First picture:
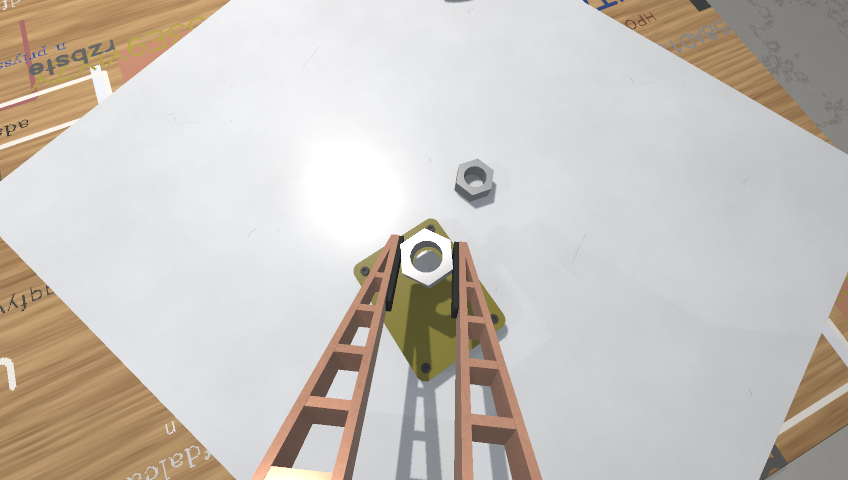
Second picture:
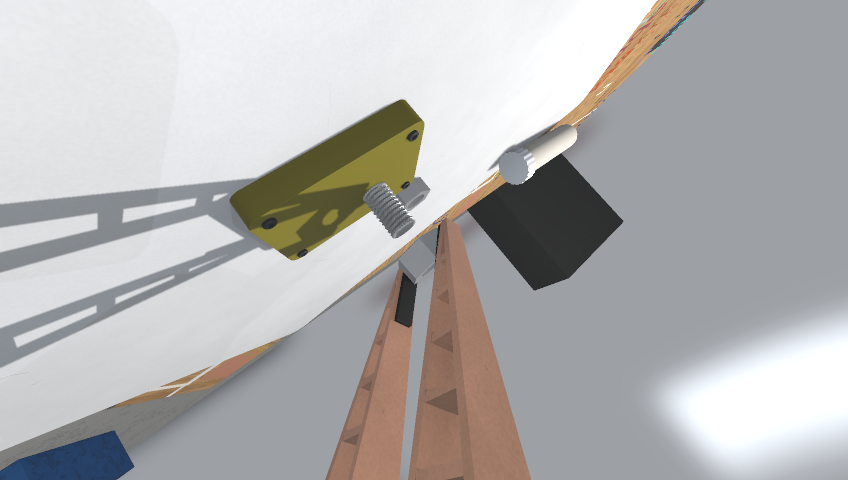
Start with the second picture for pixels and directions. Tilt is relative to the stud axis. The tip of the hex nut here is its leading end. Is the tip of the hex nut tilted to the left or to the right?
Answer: The tip is tilted to the left.

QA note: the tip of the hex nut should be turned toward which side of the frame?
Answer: Right

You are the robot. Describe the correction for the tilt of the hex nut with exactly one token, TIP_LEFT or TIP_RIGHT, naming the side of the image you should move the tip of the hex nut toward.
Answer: TIP_RIGHT

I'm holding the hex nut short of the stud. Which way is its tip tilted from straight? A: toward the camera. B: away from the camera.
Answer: B
